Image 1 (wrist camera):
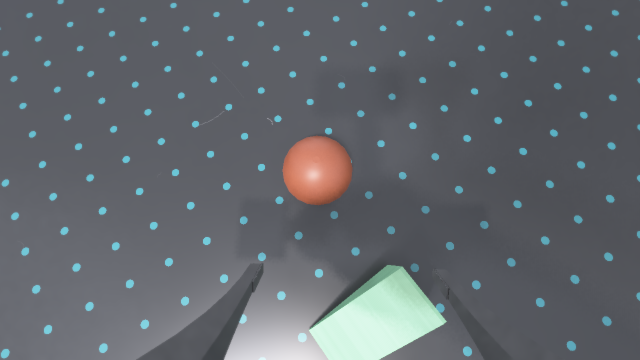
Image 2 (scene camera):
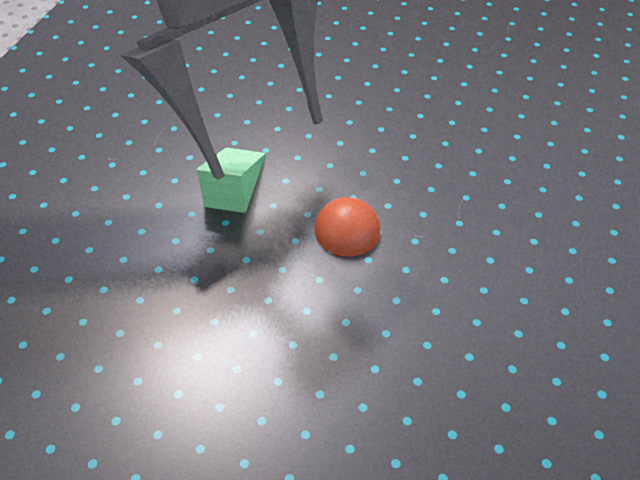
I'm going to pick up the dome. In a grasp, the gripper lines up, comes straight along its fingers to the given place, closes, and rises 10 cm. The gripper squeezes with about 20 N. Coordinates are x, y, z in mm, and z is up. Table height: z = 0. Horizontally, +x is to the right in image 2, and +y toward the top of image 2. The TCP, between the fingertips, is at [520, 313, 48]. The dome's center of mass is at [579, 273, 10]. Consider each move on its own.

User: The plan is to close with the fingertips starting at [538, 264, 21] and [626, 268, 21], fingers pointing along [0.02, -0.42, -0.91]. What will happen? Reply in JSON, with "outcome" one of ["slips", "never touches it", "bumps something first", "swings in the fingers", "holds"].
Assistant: {"outcome": "slips"}

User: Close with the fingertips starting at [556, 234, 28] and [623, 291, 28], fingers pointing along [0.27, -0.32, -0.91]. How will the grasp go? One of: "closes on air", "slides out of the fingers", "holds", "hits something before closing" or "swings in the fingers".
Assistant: closes on air

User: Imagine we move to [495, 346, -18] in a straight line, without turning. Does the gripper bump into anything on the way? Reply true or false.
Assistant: true

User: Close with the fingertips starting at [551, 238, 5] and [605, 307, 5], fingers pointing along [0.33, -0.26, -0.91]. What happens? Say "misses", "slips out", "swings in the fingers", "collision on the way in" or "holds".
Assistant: holds

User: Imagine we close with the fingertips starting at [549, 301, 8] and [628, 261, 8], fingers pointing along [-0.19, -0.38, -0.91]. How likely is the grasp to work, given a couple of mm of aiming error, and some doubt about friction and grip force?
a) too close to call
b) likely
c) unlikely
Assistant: a

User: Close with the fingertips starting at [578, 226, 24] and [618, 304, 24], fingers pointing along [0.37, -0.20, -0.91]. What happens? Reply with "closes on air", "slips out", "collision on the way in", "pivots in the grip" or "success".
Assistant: closes on air

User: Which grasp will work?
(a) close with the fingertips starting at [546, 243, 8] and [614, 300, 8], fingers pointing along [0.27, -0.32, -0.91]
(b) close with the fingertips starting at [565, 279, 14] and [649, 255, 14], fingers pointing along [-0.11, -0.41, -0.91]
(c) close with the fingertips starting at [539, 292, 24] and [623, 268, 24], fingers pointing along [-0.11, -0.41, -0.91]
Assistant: (a)

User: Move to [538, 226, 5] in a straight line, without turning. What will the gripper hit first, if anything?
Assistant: The dome
